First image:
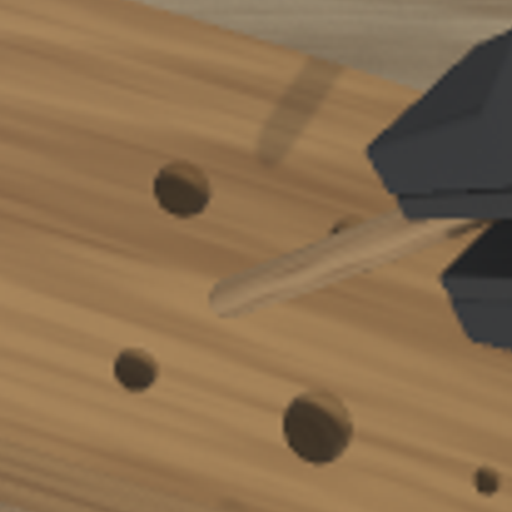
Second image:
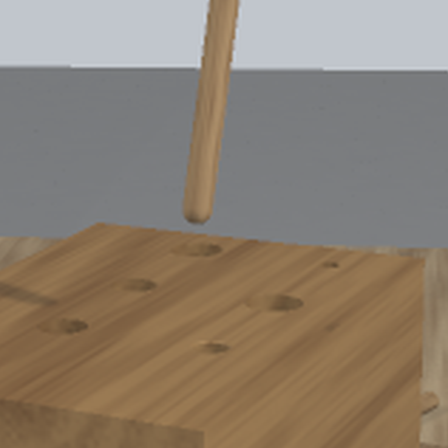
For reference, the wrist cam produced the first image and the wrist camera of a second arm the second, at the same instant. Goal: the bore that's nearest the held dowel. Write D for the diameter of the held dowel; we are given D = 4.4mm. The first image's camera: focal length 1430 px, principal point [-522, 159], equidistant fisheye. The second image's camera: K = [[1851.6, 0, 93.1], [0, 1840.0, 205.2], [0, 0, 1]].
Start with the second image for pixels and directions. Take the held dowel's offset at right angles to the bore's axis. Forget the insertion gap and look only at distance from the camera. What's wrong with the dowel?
Too far from the camera.

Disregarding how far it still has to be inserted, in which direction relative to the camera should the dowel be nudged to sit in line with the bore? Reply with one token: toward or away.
toward

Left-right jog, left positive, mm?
-2.1 mm

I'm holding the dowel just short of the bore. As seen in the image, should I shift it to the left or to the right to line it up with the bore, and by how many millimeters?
To the right, 2.1 mm

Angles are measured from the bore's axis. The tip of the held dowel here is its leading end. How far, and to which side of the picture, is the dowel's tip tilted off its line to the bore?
8° to the left

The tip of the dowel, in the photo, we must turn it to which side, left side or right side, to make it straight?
right

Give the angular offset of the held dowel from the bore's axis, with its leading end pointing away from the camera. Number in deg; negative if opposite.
-19

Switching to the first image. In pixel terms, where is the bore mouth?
[136, 368]

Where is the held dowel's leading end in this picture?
[217, 303]

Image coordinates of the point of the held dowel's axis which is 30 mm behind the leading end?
[393, 235]

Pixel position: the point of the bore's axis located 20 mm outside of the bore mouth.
[175, 318]

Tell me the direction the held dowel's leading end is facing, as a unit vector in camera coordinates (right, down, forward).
[-0.10, 0.29, 0.95]

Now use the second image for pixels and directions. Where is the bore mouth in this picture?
[210, 347]

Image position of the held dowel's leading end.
[195, 224]

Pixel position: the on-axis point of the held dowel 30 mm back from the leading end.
[221, 21]

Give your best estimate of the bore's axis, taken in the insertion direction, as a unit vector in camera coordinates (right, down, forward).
[0.02, 0.97, 0.24]

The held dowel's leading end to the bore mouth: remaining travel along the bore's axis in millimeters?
16.7 mm

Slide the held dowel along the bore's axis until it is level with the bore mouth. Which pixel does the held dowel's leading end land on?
[196, 334]

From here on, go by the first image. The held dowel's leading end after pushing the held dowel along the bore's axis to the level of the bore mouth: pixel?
[182, 346]
